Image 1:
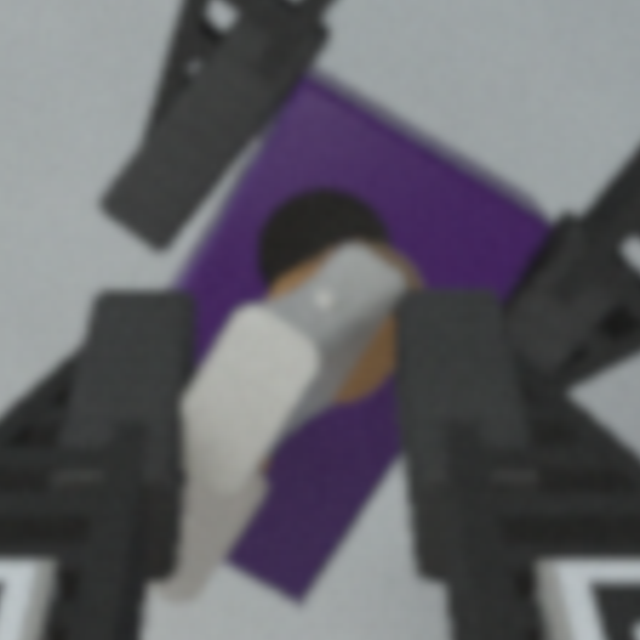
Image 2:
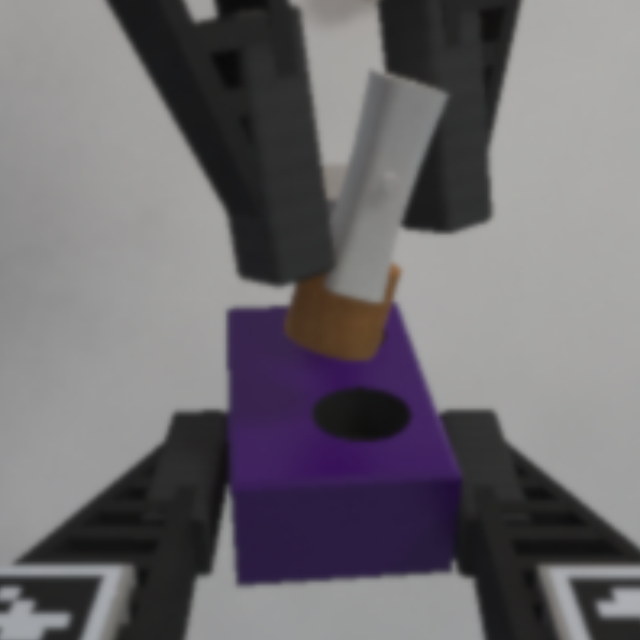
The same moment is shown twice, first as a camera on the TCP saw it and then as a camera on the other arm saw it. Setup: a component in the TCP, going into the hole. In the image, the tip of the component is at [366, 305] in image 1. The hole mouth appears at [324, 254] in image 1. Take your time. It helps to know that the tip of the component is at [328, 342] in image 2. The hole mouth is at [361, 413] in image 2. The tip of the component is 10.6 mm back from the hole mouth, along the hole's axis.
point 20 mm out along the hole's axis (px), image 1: [328, 305]
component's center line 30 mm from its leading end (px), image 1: [245, 396]
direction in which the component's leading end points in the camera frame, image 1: [0.34, -0.21, 0.92]
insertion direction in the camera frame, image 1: [0.01, -0.23, 0.97]
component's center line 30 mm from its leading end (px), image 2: [403, 93]
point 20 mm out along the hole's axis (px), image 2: [365, 271]
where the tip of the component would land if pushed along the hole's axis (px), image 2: [328, 414]
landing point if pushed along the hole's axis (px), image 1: [361, 278]
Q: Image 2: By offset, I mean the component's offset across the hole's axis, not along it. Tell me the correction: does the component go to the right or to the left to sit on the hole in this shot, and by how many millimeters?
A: To the right, 4.3 millimeters
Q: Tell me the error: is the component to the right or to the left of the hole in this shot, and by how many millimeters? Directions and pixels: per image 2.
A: To the left, 4.3 millimeters
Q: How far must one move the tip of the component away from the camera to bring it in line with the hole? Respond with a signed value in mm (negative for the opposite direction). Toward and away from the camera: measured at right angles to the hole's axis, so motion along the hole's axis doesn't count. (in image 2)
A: 0.4
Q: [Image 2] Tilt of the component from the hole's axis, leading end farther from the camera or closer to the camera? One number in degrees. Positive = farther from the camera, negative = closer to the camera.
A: -12
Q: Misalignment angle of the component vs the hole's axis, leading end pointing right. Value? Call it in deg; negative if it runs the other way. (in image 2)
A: -15
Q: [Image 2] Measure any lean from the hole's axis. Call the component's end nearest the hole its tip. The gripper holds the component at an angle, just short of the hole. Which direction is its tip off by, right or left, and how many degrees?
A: Left, 15 degrees
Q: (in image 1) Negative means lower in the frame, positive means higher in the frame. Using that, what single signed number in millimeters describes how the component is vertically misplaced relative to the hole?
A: -2.4 mm
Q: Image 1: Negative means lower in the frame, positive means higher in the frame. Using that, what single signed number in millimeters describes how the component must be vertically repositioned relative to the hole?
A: +2.4 mm
